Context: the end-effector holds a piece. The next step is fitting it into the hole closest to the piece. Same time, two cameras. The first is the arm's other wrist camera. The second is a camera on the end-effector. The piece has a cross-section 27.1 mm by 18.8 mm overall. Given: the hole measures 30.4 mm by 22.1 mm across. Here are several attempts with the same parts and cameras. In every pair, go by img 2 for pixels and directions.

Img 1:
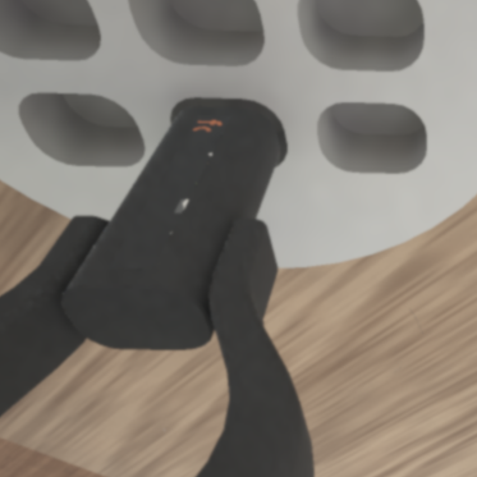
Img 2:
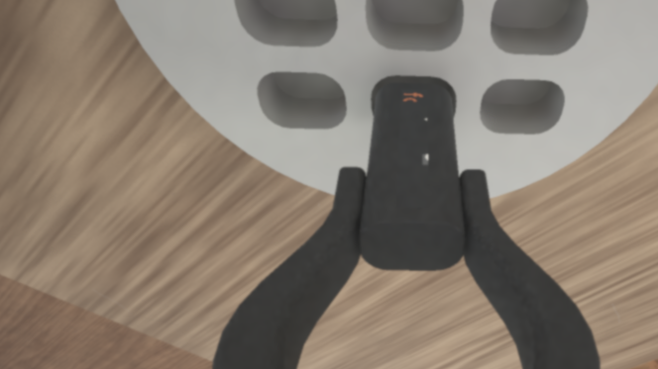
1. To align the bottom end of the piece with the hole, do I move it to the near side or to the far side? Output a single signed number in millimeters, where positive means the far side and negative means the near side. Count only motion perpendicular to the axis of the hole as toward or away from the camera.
0.0

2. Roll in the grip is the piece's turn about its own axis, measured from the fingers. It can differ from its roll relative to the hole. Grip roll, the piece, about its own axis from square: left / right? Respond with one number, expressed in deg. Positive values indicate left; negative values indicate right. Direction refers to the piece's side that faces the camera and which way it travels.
0

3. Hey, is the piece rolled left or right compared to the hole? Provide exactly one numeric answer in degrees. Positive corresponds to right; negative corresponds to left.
0

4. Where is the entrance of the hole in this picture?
[413, 105]

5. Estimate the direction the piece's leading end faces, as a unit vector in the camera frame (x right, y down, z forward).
[-0.04, -0.72, 0.69]

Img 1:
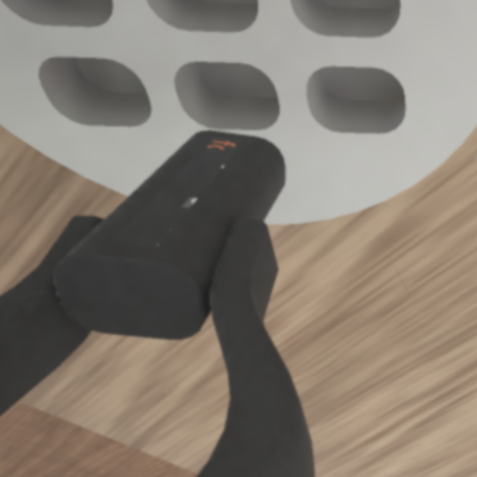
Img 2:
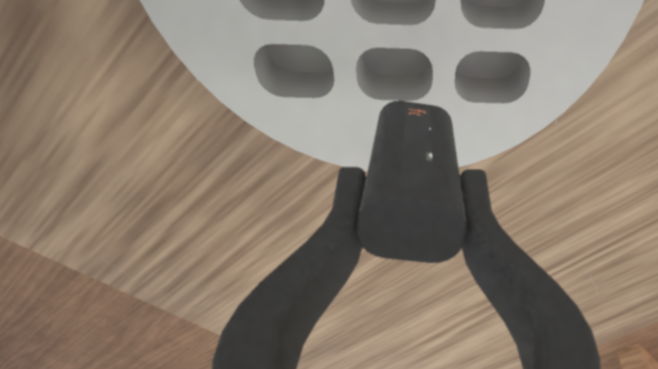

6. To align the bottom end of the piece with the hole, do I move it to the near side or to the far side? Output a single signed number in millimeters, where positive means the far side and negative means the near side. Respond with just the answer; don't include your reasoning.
-5.5

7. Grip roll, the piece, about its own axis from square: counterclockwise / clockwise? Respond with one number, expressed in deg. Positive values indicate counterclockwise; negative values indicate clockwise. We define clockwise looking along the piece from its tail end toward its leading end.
-6

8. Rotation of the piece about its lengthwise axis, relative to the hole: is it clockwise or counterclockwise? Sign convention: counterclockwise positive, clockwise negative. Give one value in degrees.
-6

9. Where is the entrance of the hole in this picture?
[394, 75]

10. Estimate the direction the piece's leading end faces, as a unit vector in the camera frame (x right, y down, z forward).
[-0.03, -0.58, 0.82]

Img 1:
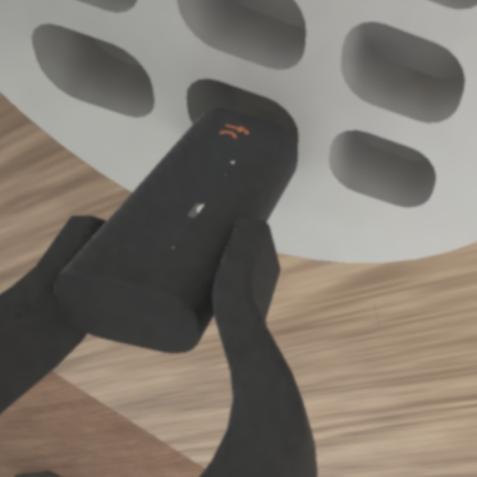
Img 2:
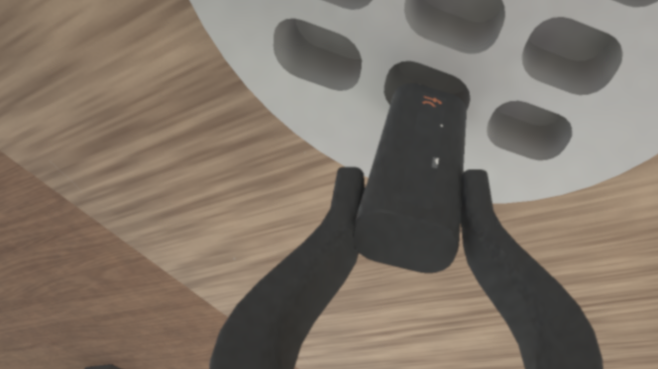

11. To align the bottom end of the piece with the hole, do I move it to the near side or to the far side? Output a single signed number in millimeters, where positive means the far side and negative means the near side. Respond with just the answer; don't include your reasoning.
-5.2

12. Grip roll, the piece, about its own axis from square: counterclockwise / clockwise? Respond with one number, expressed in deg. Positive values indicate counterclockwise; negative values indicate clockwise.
-13

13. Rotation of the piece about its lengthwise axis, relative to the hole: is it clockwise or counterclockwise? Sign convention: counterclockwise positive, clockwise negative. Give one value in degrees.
2

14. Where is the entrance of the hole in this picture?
[426, 95]

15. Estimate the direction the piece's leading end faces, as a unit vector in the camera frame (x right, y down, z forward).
[0.07, -0.69, 0.72]

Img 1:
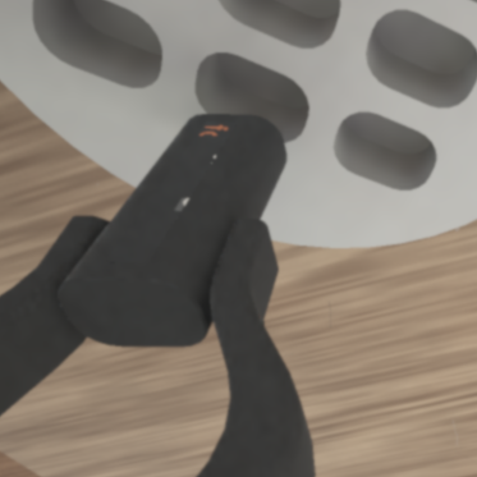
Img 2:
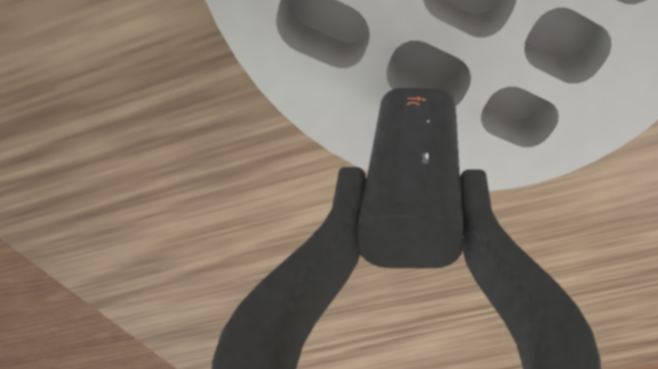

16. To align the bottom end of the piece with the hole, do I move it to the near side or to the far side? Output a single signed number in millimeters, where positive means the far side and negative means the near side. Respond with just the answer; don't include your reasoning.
-8.1

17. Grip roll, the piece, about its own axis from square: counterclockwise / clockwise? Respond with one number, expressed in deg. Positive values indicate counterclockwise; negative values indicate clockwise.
2

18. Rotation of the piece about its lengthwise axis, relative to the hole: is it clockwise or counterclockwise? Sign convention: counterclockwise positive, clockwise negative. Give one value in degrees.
25

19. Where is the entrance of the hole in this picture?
[428, 77]

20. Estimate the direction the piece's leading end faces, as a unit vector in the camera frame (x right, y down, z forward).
[-0.01, -0.68, 0.73]

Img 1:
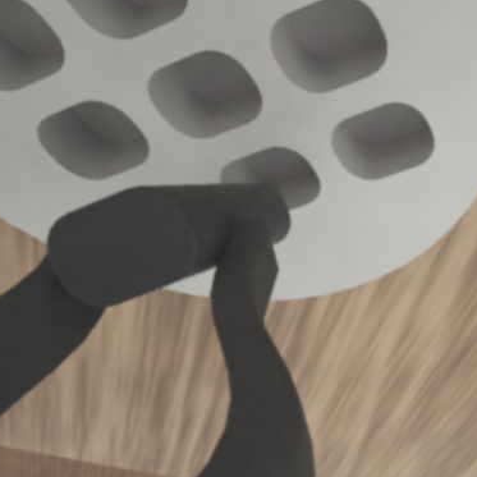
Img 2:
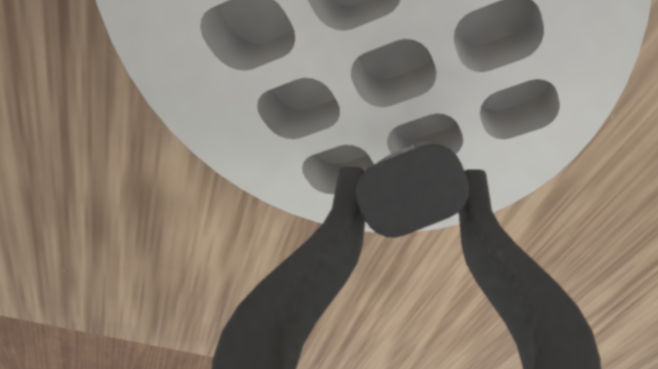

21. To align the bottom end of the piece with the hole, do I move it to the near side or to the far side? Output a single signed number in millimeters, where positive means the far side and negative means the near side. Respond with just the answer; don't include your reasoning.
-1.9

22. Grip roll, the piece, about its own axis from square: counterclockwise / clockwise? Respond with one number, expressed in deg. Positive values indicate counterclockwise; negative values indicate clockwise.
23

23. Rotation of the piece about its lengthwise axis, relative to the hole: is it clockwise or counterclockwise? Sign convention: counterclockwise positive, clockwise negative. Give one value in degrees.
0

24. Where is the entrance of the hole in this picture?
[425, 142]

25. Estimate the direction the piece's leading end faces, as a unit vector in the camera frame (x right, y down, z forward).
[-0.05, -0.21, 0.98]
